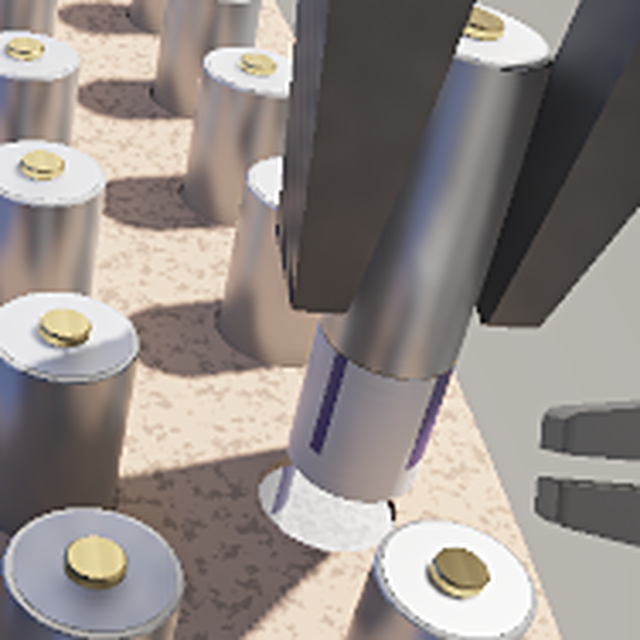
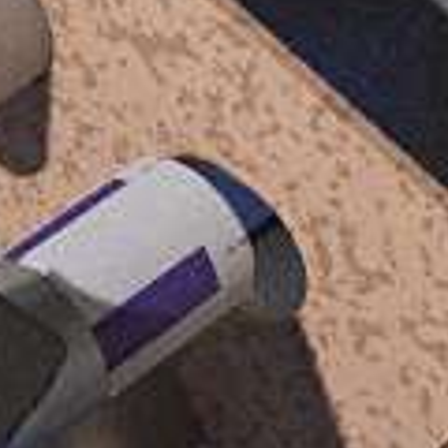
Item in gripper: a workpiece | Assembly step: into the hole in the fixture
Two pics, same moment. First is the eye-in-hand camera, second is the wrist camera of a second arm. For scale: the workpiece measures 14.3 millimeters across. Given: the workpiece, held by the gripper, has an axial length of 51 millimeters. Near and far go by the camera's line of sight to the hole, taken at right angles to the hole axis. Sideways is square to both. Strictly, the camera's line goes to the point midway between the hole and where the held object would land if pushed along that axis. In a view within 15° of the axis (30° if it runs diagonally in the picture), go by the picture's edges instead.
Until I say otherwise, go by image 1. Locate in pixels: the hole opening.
(328, 500)
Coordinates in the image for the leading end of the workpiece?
(351, 459)
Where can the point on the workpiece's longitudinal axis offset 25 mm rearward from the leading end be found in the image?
(410, 264)
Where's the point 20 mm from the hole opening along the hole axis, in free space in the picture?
(373, 351)
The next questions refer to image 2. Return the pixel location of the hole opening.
(235, 244)
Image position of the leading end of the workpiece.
(190, 228)
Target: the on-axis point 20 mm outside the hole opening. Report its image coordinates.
(63, 370)
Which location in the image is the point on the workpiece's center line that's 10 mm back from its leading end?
(103, 290)
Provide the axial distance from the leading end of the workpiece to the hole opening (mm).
3.5
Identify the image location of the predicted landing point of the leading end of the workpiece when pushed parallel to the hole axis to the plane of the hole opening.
(219, 207)
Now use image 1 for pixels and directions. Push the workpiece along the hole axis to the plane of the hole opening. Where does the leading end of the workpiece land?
(343, 483)
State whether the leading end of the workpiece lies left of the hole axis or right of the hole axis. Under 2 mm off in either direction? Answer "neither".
neither
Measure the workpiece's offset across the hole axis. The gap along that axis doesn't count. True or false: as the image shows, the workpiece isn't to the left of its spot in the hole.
True
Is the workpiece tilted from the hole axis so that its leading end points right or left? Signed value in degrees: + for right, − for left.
0
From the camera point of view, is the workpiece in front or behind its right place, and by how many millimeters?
Behind, 3.5 mm
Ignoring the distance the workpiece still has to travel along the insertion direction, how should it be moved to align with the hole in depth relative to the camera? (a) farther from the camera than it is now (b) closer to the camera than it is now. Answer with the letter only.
b
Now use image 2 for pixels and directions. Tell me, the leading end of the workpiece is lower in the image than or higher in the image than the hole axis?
higher
